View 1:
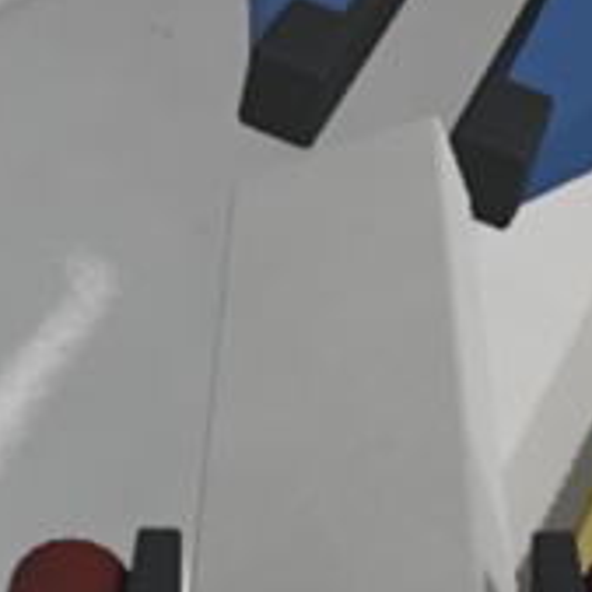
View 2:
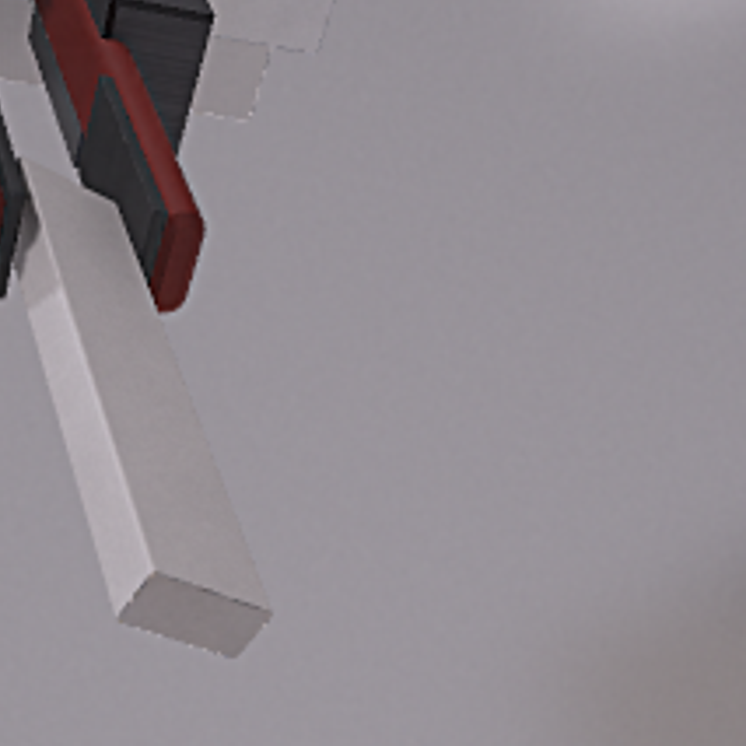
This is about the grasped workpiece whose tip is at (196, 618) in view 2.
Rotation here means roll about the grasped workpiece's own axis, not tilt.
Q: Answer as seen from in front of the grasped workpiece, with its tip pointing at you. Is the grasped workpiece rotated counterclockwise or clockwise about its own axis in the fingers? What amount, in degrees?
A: clockwise, 20 degrees

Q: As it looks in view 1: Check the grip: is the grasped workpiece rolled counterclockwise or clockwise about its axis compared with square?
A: counterclockwise

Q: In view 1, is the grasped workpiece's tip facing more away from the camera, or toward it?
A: away
